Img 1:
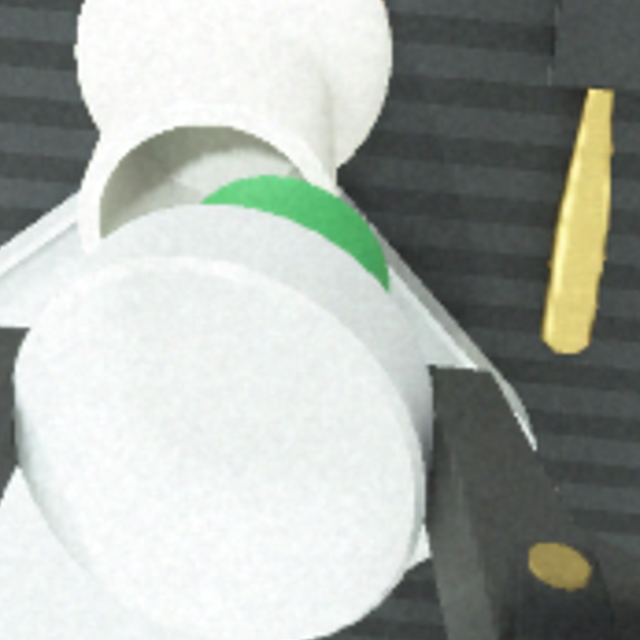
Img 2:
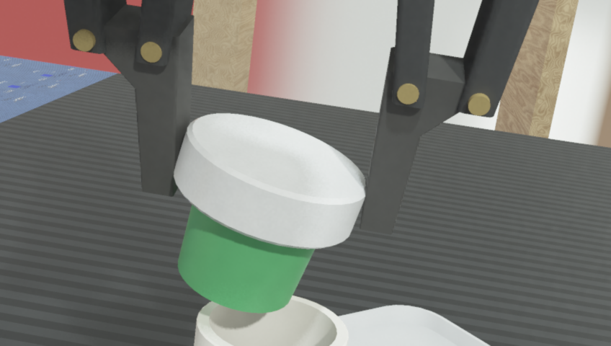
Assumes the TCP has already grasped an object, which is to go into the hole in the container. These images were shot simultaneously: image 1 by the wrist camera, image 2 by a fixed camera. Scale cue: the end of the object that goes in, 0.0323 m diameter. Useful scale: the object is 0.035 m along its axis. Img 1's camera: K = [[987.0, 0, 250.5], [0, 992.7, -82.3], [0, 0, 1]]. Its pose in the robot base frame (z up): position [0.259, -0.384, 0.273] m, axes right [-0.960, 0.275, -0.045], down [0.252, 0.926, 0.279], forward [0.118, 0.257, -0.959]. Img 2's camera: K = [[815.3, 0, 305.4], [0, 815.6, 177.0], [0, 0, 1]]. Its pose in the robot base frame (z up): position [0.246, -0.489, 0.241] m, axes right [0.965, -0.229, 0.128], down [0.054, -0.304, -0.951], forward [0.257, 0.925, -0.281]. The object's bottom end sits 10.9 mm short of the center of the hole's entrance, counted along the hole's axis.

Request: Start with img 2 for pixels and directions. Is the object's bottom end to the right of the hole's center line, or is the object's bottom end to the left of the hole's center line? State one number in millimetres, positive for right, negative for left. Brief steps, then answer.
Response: Leading end at [235, 277], hole at [273, 323]
Gap along the axis ≈ 10.9 mm
Pushed straight in, it lands at [230, 316]
Its miss has a component of 43.0 px left
Scale that way ≈ 3.91 px/mm
Offset = 43.0 / 3.91 = 11.0 mm
Final answer: -11.0
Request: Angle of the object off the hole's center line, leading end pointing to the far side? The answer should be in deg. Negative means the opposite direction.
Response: 5
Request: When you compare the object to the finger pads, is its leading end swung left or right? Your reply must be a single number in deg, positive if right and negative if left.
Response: -12
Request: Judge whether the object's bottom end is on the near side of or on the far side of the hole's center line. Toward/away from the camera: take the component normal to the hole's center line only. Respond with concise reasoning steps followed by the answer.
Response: Img 2: leading end at [235, 277], hole at [273, 323]
Img 1: leading end at [281, 277], hole at [208, 224]
Let g be the gap along the axis, d the offset away from img 2's camera, and s the offset to the right in img 2
s ≈ -11.0 mm
In img 2 it looks 10.2 mm out along the axis: 0.89 g + 0.45 d + 0.01 s = 10.2
In img 1 it looks 5.4 mm out along the axis: 0.56 g + 0.82 d + 0.16 s = 5.4
Solving: g = 11.0 mm, d = 1.3 mm
Final answer: far side
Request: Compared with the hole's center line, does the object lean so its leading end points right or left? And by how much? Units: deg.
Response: left, 12°
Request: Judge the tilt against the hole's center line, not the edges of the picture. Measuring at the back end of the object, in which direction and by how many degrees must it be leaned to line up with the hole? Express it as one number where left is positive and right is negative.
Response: +12°
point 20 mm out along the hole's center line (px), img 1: [194, 314]
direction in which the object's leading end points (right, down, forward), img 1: [0.26, -0.19, 0.95]
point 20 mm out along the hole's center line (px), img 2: [282, 251]
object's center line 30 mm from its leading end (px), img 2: [273, 173]
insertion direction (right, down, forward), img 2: [-0.13, 0.95, 0.28]
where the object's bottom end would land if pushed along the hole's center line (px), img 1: [282, 231]
